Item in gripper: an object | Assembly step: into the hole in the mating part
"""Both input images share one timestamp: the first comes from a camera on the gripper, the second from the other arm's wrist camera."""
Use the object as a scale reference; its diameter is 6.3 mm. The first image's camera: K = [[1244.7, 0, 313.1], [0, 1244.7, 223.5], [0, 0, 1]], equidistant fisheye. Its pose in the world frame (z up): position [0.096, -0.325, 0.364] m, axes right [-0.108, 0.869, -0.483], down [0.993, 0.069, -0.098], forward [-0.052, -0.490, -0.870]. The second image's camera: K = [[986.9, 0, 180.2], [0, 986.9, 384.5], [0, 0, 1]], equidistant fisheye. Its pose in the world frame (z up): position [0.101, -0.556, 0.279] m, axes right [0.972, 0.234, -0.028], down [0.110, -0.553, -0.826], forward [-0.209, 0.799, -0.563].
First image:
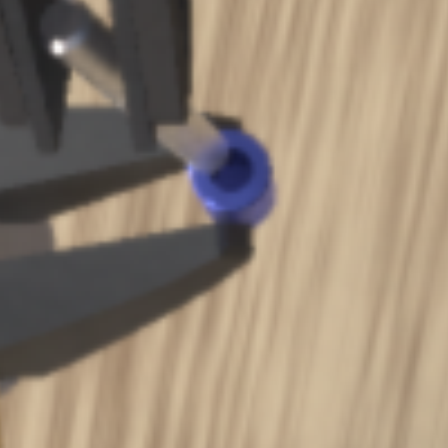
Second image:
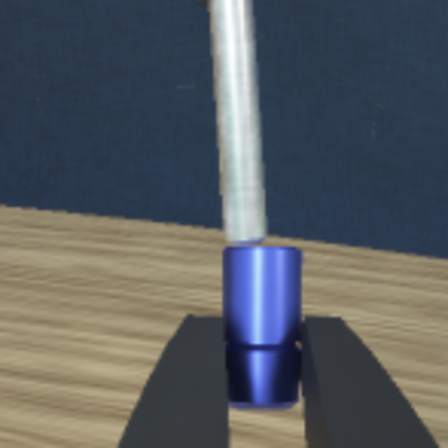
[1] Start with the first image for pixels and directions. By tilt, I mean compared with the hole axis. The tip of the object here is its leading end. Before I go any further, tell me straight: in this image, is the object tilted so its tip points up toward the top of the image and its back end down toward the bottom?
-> No

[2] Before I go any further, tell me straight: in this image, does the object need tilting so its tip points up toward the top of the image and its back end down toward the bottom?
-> Yes

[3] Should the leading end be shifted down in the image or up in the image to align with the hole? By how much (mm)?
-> down, 2.4 mm

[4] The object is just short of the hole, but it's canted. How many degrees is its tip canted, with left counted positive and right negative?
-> -11.3°

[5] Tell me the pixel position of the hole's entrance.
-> (230, 169)

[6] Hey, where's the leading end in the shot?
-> (209, 153)

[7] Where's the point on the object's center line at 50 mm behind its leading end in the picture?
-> (84, 42)

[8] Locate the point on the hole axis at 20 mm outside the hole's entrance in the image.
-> (221, 142)

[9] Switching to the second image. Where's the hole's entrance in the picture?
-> (262, 248)

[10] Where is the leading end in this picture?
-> (245, 242)

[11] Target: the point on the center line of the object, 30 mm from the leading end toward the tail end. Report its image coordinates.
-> (233, 39)

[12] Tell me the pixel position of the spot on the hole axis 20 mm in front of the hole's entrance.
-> (263, 117)

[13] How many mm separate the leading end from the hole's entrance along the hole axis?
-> 0.6 mm

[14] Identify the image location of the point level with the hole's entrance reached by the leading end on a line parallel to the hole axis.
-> (245, 246)

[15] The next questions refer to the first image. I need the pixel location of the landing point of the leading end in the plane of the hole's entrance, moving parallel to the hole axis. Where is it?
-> (209, 153)

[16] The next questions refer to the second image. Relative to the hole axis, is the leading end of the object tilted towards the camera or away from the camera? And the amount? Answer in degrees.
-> away, 11.2°

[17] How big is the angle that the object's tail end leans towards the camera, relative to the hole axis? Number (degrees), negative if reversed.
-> 11.2
